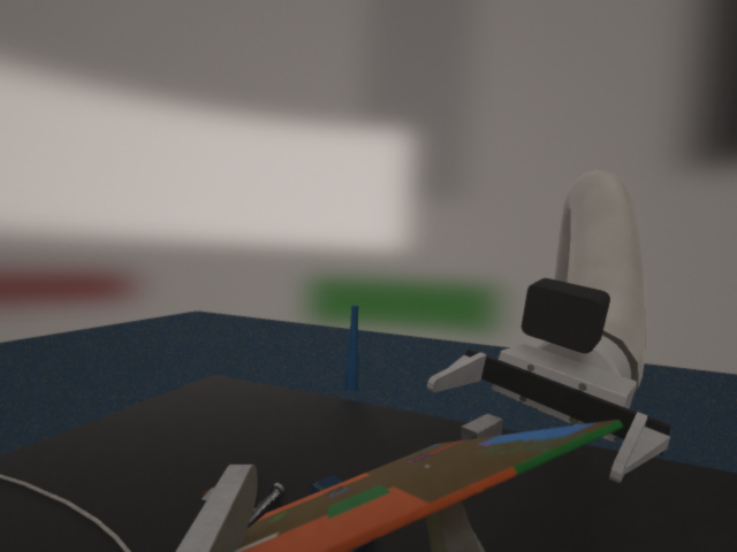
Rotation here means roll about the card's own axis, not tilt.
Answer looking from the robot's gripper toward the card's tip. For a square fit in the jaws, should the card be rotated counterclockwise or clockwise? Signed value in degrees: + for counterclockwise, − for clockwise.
-20
